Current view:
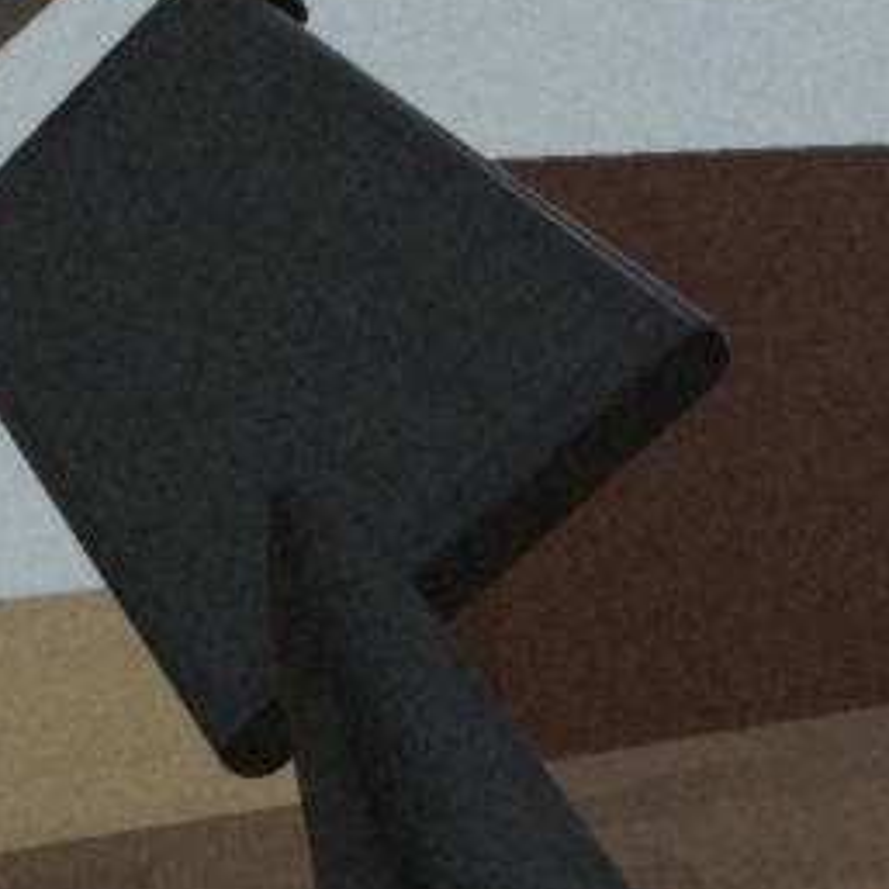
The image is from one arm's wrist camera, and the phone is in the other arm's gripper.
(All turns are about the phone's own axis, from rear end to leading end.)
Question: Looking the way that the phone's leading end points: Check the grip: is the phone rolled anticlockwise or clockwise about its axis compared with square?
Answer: clockwise
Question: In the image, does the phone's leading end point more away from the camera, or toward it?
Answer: toward
